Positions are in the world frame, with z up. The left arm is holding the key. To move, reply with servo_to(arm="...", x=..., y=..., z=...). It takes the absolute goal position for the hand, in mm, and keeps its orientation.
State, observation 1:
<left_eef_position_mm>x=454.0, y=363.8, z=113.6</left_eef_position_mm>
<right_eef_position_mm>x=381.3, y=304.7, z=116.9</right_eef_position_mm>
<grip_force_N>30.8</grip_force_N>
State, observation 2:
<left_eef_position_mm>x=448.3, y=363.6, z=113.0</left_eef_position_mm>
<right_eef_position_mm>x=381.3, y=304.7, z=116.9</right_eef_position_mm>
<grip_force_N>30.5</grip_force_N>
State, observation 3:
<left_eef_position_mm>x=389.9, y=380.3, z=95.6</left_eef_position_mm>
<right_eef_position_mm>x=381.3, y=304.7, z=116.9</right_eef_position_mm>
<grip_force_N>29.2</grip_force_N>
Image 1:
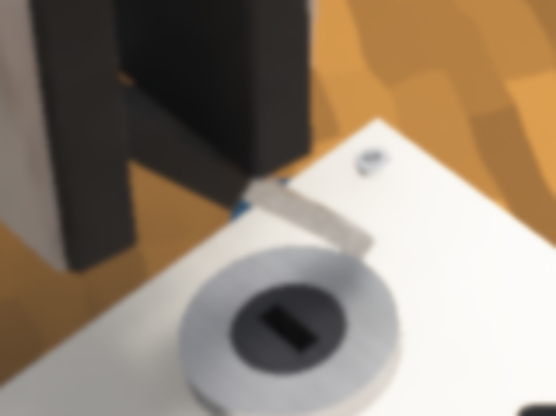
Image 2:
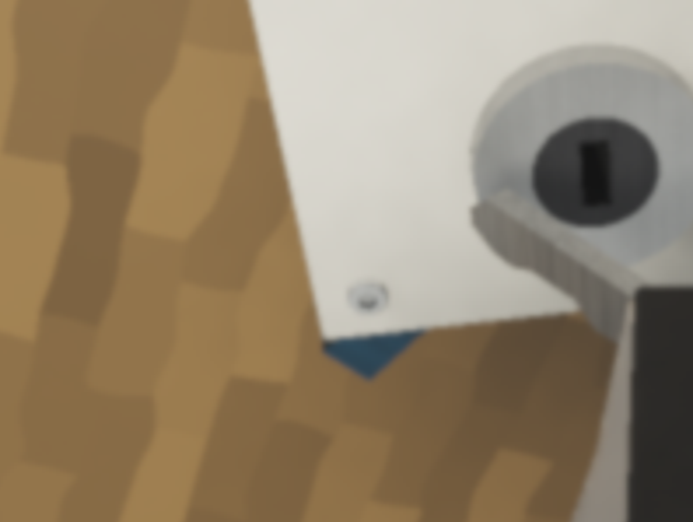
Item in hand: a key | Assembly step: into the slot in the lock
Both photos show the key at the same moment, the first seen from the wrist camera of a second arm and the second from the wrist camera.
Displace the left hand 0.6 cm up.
servo_to(arm="left", x=389.9, y=380.3, z=101.6)

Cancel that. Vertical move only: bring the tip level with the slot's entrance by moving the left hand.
servo_to(arm="left", x=389.9, y=380.3, z=91.6)
